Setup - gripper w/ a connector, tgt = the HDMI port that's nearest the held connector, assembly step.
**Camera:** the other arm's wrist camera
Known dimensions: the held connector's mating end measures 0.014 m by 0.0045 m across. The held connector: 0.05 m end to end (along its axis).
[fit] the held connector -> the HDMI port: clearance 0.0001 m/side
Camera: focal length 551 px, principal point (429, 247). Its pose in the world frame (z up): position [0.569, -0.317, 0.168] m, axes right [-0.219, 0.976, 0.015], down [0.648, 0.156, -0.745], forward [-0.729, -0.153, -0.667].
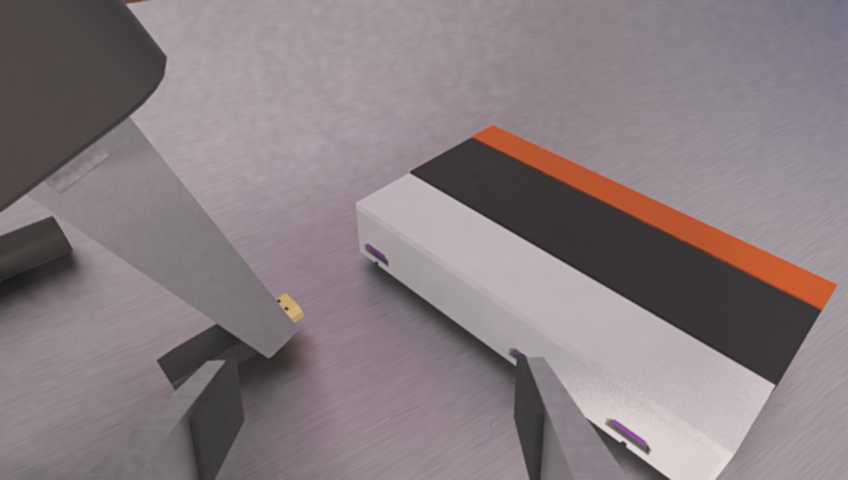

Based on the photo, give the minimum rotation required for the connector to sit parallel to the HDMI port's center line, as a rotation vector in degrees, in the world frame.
[-2, -3, 4]
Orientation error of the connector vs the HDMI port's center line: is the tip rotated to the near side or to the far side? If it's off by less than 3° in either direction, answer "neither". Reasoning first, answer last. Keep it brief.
If it were straight, the connector would be seen about 72° from end-on
It's seen about 77° from end-on
Its tail end leans 77 - 72 = 5° to the far side, so its tip points to the near side
Answer: Near side
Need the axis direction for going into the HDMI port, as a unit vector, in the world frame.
[-0.85, 0.52, 0.00]
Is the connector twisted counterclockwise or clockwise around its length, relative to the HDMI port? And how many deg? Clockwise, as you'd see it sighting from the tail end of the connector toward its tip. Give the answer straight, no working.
8° counterclockwise
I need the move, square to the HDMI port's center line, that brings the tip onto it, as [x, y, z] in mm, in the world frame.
[0.7, 1.1, 0.0]
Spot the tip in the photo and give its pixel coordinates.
(294, 303)
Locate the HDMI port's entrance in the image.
(376, 253)
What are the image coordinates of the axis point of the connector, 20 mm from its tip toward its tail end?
(246, 331)
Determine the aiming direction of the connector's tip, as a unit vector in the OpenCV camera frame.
[0.75, -0.47, 0.46]
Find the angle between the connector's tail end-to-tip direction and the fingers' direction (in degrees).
73
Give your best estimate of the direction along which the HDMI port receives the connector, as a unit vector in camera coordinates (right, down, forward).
[0.70, -0.47, 0.54]
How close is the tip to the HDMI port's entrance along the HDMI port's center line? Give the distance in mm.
40.8 mm
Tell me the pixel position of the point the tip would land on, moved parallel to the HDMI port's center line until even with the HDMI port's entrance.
(374, 252)
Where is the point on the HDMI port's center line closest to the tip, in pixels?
(296, 304)
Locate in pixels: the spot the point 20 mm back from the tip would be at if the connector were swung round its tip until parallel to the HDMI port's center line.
(248, 332)
